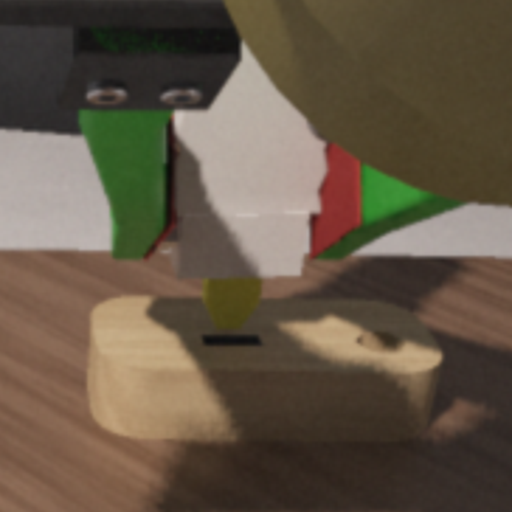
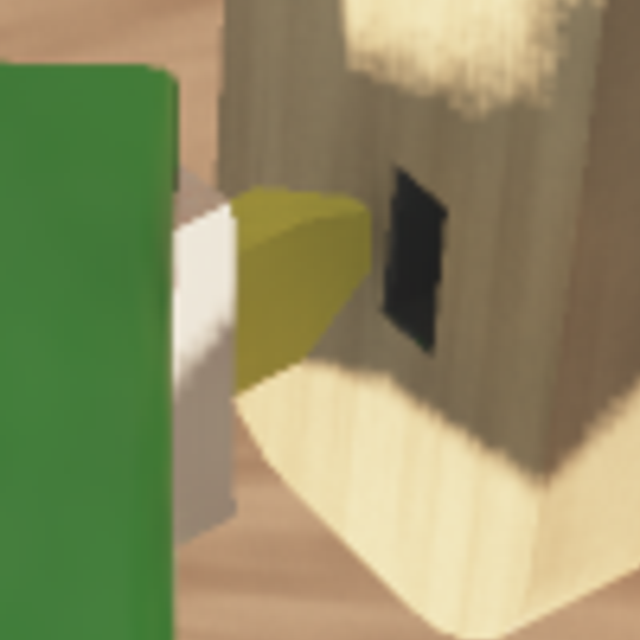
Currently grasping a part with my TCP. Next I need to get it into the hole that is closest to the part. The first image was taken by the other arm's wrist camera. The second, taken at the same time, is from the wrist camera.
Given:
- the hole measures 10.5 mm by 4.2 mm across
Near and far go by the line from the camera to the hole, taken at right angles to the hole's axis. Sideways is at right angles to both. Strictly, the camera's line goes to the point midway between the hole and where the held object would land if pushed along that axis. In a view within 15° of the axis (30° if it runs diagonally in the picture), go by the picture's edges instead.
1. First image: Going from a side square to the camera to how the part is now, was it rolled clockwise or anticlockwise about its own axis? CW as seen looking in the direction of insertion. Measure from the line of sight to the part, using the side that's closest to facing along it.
Anticlockwise

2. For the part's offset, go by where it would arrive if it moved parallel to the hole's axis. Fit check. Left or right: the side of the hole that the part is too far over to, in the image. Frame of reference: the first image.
Left

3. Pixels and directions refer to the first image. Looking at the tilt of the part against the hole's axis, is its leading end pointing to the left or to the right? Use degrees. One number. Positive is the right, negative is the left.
+1

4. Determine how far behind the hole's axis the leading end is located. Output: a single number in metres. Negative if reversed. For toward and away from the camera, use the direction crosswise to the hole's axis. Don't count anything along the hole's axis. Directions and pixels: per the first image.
+0.0037

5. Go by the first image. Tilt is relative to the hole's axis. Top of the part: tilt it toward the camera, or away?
Away

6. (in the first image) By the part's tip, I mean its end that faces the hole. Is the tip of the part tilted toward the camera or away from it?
away
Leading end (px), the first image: x=227, y=327
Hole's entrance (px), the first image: x=231, y=340
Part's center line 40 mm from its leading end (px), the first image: x=250, y=120
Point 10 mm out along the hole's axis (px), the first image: x=238, y=290
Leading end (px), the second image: x=360, y=233
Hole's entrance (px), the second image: x=413, y=262
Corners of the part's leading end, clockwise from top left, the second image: x=351, y=197, x=371, y=210, x=370, y=269, x=351, y=255
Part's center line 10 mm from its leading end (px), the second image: x=221, y=305
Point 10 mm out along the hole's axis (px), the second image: x=265, y=324
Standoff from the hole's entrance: 0.0008 m
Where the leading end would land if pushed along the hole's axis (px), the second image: x=372, y=228
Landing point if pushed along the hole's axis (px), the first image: x=226, y=331
